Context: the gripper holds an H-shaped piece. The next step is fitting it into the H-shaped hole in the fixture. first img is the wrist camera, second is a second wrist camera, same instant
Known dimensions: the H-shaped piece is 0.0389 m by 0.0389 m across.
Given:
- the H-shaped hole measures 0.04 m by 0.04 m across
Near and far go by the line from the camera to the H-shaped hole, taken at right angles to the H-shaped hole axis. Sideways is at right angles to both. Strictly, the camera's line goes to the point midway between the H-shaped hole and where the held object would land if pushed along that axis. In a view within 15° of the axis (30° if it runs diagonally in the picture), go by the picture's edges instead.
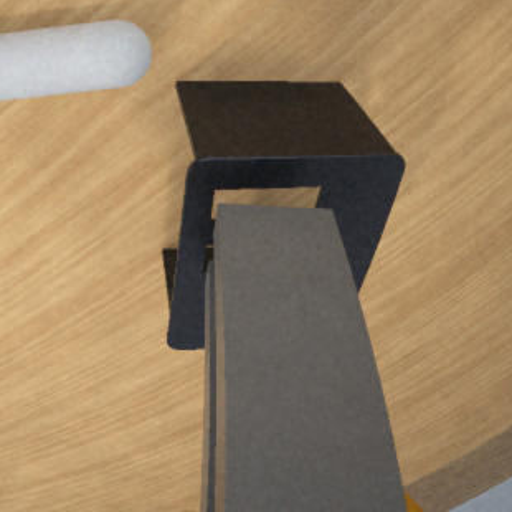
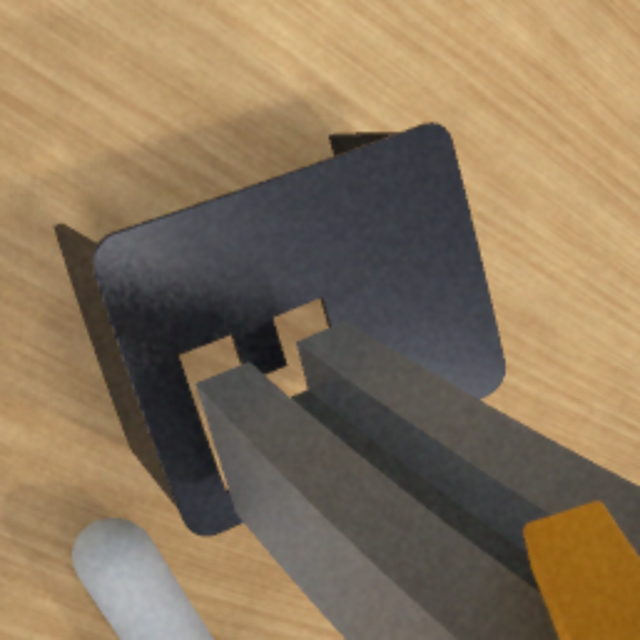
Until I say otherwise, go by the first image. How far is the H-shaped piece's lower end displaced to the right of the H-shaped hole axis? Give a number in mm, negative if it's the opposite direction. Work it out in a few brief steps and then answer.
Tip at (266, 250), H-shaped hole at (261, 232)
Gap along the axis ≈ 12.4 mm
Pushed straight in, it lands at (258, 227)
Its miss has a component of 1.3 px to the left
Scale that way ≈ 2.72 px/mm
Offset = 1.3 / 2.72 = 0.5 mm
So: -0.5

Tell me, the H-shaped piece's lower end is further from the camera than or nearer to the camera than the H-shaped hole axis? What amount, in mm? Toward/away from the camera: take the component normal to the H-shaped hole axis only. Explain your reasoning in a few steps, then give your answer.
The first image: tip at (266, 250), H-shaped hole at (261, 232)
The second image: tip at (290, 420), H-shaped hole at (275, 396)
Let g be the gap along the axis, d the offset away from the first image's camera, and s the offset to the right in the first image
s ≈ -0.5 mm
In the first image it looks 6.6 mm out along the axis: 0.7 g + 0.72 d = 6.6
In the second image it looks 2.9 mm across the axis (down is positive): -0.98 d - 0.21 s = 2.9
Solving: g = 12.4 mm, d = -2.9 mm
So: Nearer, 2.9 mm

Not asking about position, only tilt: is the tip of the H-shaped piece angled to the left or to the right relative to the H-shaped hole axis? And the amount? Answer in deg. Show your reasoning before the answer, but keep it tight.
Tip at (266, 250)
50 mm back along its center line: (280, 366)
If it were straight, that would be at (302, 366)
The difference has a component of 21.1 px to the left
At about 3.52 px/mm, that's 21.1 / 3.52 = 6.0 mm
Its rear end leans asin(6.0 / 50) = 7° that way, so its tip points to the right
So: Right, 7 degrees

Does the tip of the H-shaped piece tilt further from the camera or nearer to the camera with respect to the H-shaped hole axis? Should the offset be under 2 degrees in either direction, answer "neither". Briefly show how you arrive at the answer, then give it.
If it were straight, the H-shaped piece would be seen about 46° from end-on
It's seen about 43° from end-on
Its rear end leans 46 - 43 = 3° nearer to the camera, so its tip points further from the camera
So: Further

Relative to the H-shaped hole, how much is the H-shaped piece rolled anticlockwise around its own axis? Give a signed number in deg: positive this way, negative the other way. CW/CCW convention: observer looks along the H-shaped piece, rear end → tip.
0
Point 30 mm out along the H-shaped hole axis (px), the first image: (281, 291)
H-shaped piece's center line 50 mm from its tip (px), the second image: (409, 522)
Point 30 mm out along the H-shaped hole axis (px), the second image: (332, 432)
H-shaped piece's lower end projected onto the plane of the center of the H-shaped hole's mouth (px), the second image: (268, 405)

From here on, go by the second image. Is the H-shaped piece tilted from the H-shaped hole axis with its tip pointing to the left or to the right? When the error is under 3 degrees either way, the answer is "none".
none
